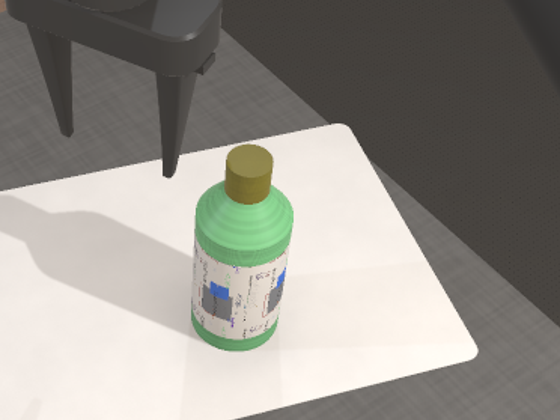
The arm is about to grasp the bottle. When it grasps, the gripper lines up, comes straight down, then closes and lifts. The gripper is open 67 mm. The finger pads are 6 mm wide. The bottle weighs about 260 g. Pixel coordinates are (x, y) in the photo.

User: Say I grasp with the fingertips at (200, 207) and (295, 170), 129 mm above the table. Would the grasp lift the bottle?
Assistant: Yes.
